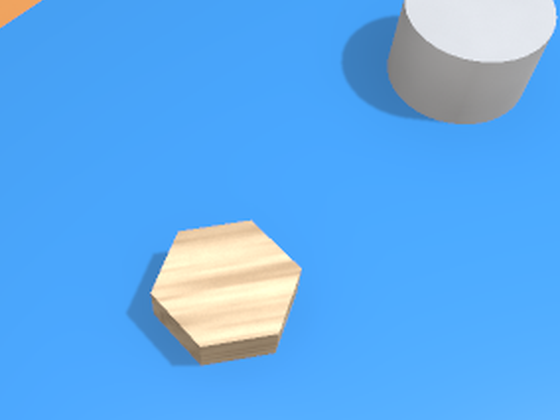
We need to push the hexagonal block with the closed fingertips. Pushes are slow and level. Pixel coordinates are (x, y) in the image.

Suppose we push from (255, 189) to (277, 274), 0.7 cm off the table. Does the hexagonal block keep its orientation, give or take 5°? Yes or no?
No
